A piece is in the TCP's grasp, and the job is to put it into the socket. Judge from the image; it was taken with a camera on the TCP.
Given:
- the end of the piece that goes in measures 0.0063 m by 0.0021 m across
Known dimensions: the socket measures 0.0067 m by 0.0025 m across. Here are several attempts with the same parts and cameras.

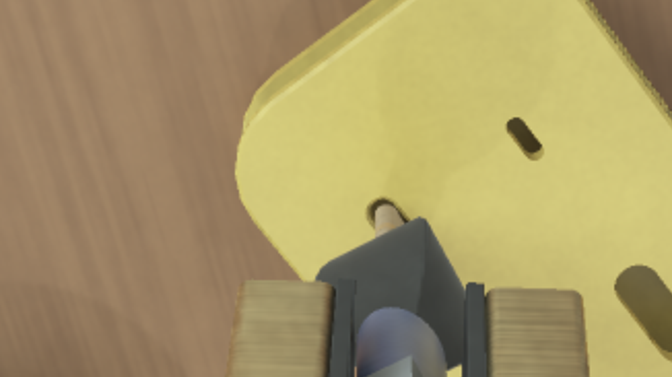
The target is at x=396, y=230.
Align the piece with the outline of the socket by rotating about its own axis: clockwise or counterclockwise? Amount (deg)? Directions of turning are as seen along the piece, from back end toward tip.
counterclockwise, 9°
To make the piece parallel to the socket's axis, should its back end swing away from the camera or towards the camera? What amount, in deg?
0°
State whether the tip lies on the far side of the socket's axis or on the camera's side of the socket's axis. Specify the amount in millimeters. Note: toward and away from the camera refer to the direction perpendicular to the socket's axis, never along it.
0.0 mm
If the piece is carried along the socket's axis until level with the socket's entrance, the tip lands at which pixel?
x=396, y=230
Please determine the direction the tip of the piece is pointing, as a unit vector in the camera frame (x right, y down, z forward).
[0.00, -0.37, 0.93]

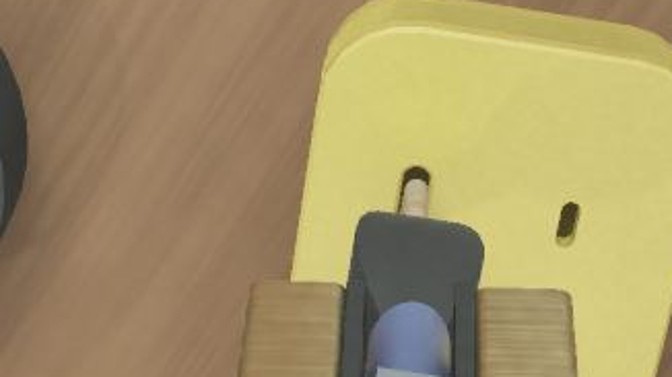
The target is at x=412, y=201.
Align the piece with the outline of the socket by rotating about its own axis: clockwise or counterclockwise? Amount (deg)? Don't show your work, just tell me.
0°
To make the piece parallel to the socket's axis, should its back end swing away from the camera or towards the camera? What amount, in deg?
0°
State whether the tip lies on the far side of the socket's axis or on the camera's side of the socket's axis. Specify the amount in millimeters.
camera's side, 0.1 mm
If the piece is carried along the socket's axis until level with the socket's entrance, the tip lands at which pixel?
x=413, y=200
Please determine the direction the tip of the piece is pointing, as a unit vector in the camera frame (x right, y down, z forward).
[0.04, -0.43, 0.90]

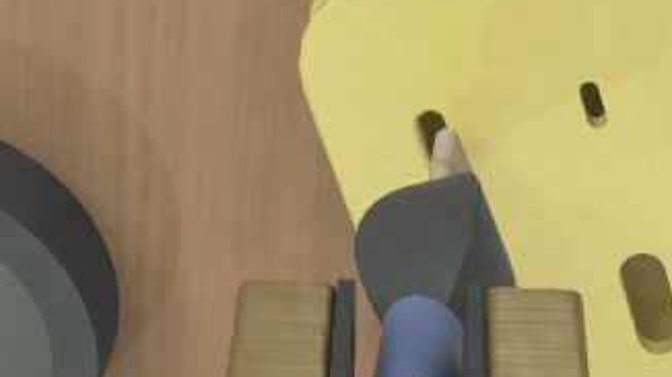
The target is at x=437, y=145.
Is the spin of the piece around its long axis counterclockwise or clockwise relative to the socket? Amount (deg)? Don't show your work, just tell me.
counterclockwise, 2°
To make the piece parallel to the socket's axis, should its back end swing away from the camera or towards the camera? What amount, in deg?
towards, 5°
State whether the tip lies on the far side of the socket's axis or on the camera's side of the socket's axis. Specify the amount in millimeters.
camera's side, 0.2 mm
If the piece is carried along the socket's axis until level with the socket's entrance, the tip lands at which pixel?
x=456, y=144
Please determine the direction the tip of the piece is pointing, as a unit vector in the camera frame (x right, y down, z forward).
[0.12, -0.57, 0.81]

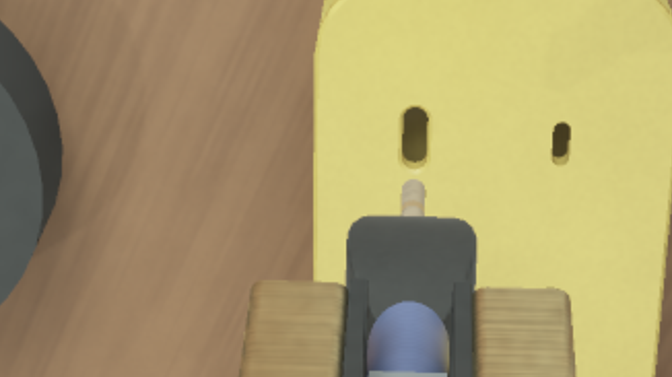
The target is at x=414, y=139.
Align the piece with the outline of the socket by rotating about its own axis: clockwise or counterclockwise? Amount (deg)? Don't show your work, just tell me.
0°
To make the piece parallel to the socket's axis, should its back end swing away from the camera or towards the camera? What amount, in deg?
0°
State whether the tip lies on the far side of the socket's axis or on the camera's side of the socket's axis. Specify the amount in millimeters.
0.0 mm
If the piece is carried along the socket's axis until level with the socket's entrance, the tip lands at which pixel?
x=414, y=139
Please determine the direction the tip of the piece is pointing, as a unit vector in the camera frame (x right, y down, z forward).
[0.04, -0.43, 0.90]

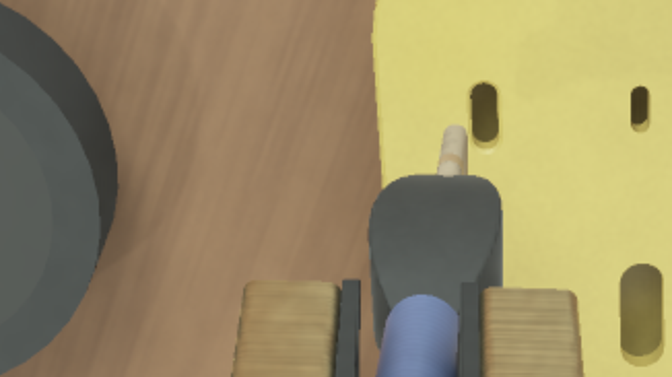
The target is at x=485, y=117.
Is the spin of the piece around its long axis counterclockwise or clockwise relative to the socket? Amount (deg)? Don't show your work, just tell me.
clockwise, 2°
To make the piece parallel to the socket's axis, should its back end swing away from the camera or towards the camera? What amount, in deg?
towards, 10°
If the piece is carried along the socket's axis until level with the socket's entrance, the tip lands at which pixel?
x=455, y=117
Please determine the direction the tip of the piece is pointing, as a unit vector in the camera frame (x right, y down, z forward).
[0.13, -0.58, 0.80]

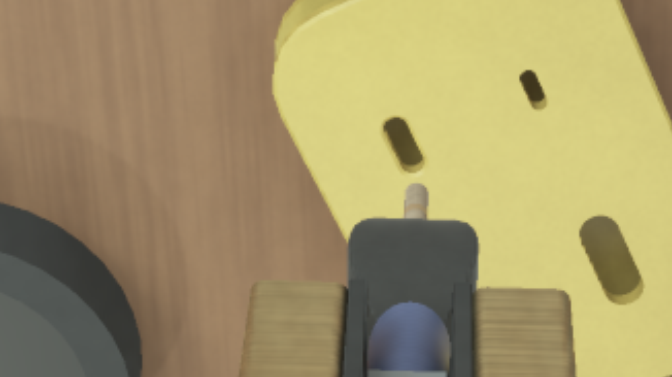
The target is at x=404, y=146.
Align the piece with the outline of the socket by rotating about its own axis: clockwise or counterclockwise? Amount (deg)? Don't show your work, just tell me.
counterclockwise, 26°
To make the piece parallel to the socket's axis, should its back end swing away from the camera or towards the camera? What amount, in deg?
away, 2°
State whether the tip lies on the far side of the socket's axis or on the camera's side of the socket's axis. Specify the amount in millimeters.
camera's side, 3.5 mm
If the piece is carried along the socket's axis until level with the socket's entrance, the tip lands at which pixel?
x=406, y=115
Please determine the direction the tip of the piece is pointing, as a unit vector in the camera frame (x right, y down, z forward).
[0.05, -0.42, 0.90]

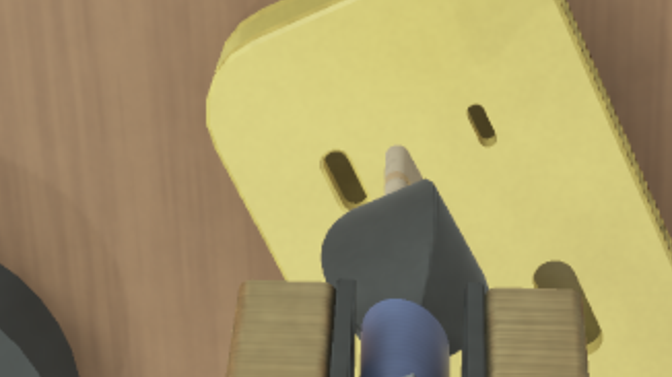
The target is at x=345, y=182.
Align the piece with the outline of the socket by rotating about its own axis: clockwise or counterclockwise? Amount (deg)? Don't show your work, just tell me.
clockwise, 1°
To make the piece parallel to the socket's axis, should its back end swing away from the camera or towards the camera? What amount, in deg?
towards, 6°
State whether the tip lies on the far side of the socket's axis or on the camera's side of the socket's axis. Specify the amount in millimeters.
camera's side, 6.5 mm
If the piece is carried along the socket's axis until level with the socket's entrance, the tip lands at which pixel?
x=409, y=125
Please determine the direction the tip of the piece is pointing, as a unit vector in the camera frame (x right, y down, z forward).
[0.03, -0.53, 0.85]
